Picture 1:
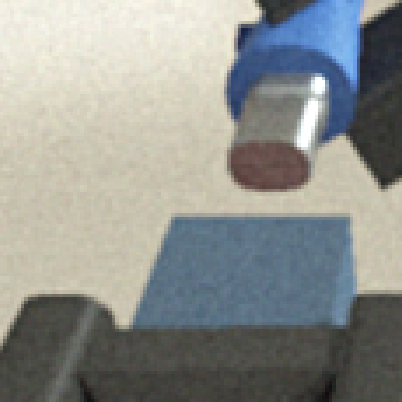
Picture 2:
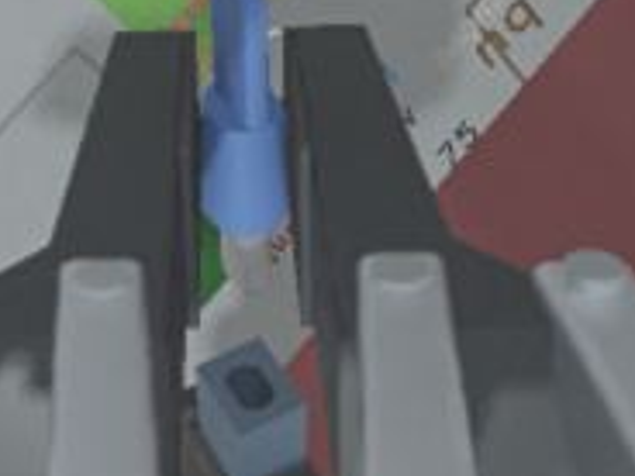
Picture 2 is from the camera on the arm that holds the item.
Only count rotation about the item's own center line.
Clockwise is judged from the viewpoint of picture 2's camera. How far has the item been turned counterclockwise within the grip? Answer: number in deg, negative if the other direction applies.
28

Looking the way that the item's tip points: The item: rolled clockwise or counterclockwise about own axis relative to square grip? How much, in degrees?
28° counterclockwise

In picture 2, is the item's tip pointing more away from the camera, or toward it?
Away
